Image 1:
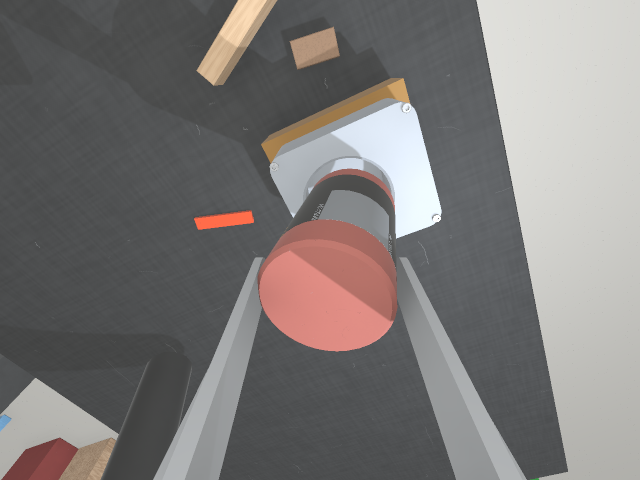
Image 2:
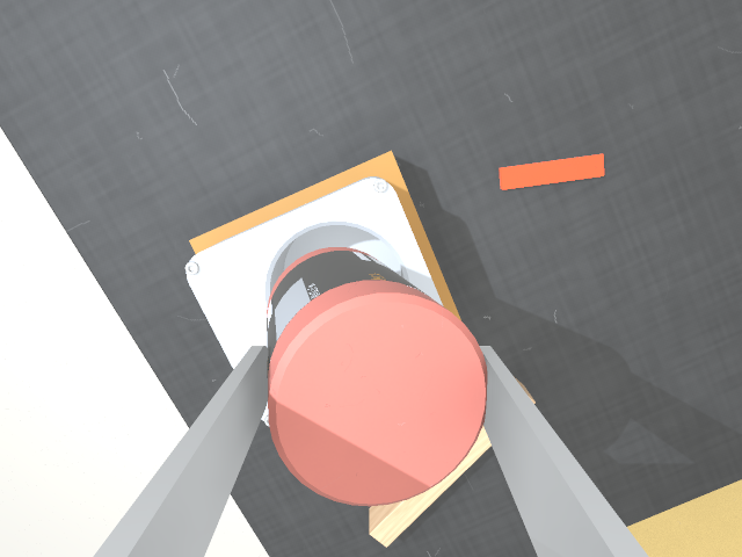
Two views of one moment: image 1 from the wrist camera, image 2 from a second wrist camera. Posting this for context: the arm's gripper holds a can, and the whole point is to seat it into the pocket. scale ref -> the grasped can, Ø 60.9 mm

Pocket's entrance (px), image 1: (348, 202)
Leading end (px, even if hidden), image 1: (350, 210)
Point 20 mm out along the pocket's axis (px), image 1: (350, 212)
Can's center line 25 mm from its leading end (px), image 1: (345, 226)
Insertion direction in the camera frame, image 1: [0.00, -0.48, 0.88]
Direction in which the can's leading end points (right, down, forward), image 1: [0.20, -0.49, 0.85]
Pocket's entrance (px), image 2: (337, 294)
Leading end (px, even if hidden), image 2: (335, 313)
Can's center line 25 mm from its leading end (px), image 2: (344, 329)
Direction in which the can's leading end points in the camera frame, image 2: [-0.20, -0.19, 0.96]
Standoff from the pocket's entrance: 23.6 mm
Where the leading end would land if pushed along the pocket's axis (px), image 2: (339, 300)
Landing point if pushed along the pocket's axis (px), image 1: (347, 198)
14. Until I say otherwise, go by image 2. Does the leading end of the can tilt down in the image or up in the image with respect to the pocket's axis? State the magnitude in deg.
Down, 1 degree
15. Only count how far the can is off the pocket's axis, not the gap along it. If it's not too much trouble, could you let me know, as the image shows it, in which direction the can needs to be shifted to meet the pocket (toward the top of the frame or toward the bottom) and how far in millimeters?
Toward the top of the frame, 3.2 mm
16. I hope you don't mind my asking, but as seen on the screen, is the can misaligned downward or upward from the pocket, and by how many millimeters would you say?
Downward, 3.2 mm
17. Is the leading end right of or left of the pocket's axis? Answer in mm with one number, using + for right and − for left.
0.7
